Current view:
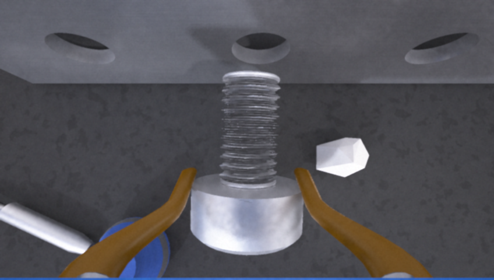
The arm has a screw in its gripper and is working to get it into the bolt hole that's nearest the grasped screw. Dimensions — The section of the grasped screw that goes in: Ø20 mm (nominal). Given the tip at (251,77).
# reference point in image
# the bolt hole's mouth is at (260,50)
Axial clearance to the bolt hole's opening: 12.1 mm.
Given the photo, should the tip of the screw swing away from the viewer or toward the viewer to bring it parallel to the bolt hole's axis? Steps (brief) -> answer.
If it were straight, the screw would be seen about 66° from end-on
It's seen about 78° from end-on
Its tail end leans 78 - 66 = 12° away from the viewer, so its tip points toward the viewer
Answer: Away
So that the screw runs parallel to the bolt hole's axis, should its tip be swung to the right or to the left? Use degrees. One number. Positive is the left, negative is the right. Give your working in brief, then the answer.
Tip at (251,77)
50 mm back along its center line: (246,222)
If it were straight, that would be at (251,232)
The difference has a component of 6.6 px to the left
At about 3.06 px/mm, that's 6.6 / 3.06 = 2.2 mm
Its tail end leans asin(2.2 / 50) = 3° that way, so its tip points to the right
Answer: 3
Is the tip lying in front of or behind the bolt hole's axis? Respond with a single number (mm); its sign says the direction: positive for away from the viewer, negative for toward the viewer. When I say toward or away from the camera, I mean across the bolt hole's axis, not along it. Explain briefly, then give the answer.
Tip at (251,77), bolt hole at (260,50)
Gap along the axis ≈ 12.1 mm
Pushed straight in, it lands at (251,44)
Its miss has a component of 6.2 px toward the viewer
Scale that way ≈ 1.54 px/mm
Offset = 6.2 / 1.54 = 4.0 mm
Answer: -4.0
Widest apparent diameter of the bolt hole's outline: 58 px
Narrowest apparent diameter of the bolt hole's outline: 31 px
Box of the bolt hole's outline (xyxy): [231, 32, 290, 63]
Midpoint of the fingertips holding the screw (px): (245,171)
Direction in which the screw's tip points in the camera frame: [0.03, -1.00, -0.05]
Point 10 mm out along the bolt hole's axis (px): (261,76)
